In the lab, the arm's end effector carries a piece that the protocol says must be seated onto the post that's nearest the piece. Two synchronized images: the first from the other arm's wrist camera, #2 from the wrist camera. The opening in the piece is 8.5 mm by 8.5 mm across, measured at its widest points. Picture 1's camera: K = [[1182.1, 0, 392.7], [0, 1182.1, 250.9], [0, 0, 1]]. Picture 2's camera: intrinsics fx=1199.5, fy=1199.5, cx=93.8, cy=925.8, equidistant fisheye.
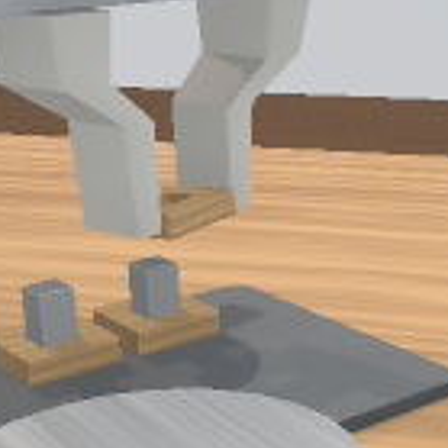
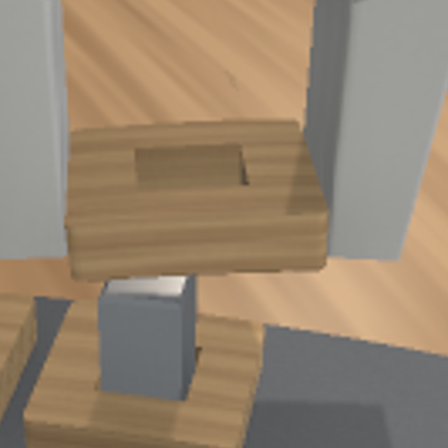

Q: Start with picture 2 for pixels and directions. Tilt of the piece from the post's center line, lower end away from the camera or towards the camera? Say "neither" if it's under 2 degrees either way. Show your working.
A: If it were straight, the piece would be seen about 58° from end-on
It's seen about 63° from end-on
Its back end leans 63 - 58 = 5° away from the camera, so its lower end points towards the camera
So: Towards

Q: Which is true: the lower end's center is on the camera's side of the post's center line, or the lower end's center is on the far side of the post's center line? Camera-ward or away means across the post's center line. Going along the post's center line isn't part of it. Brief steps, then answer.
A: Picture 2: lower end at [193, 220], post at [148, 278]
Picture 1: lower end at [172, 223], post at [152, 261]
Let g be the gap along the axis, d the offset away from picture 2's camera, and s the offset to the right in picture 2
s ≈ 3.7 mm
In picture 2 it looks 4.9 mm out along the axis: 0.82 g + 0.57 d - 0.01 s = 4.9
In picture 1 it looks 4.5 mm across the axis (right is positive): -0.64 d + 0.77 s = 4.5
Solving: g = 7.8 mm, d = -2.6 mm
So: Camera's side

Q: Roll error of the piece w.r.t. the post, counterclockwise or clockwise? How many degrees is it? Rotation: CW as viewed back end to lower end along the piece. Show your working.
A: Across its lower end, its midline runs from [73, 228] to [312, 217]
Matched to the post, that would run from [77, 216] to [312, 229]
So it's rolled about 13° counterclockwise
So: Counterclockwise, 13 degrees
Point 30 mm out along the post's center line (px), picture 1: [142, 116]
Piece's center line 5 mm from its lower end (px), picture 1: [168, 199]
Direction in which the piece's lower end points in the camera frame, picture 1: [0.11, 0.95, 0.29]
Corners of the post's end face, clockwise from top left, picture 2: [120, 255], [191, 263], [177, 302], [104, 294]
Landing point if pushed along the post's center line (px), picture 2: [191, 295]
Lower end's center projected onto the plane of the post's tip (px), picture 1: [174, 259]

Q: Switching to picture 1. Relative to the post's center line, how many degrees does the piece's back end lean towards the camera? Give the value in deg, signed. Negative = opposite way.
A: -1
